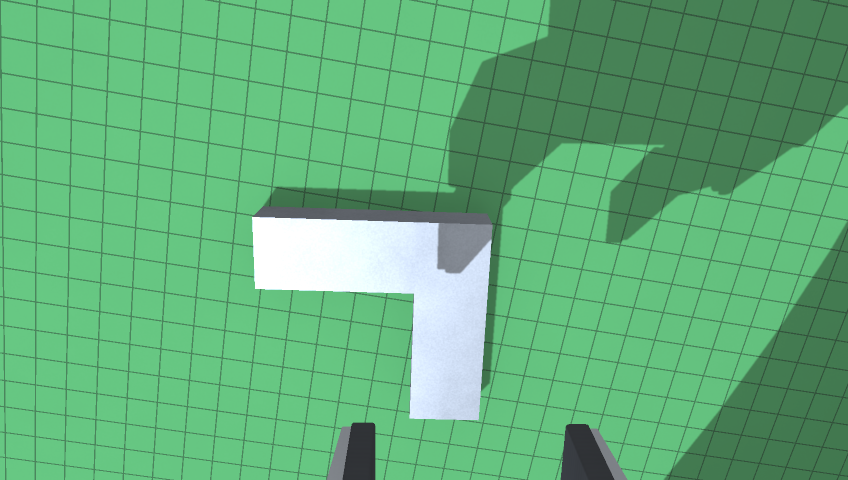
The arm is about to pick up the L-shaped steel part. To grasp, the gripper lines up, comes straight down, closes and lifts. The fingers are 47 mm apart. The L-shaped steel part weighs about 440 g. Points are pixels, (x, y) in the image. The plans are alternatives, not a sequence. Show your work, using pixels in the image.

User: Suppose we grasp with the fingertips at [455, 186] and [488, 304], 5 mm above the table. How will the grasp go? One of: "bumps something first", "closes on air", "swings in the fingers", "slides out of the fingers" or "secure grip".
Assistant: Way in: a finger hits the L-shaped steel part at [485, 318].
Answer: bumps something first

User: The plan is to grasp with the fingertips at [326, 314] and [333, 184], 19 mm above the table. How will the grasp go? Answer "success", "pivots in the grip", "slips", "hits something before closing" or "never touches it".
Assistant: Way in: clear.
Between the pads: nothing. They close 3 mm short of it.
Answer: never touches it

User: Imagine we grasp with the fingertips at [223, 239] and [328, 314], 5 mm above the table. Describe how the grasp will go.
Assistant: Way in: clear.
The fingers overlap it by 11 mm from their tips.
They meet a corner or a slope.
That's too steep for friction to hold.
Answer: It slips out as the fingers close.

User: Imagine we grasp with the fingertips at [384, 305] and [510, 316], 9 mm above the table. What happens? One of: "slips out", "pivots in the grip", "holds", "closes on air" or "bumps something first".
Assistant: Way in: a finger hits the L-shaped steel part at [370, 292].
Answer: bumps something first

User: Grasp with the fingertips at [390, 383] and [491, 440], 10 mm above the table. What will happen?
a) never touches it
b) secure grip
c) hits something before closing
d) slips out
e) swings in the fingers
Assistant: Way in: clear.
The fingers overlap it by 6 mm from their tips.
They meet a corner or a slope.
That's too steep for friction to hold.
Answer: d
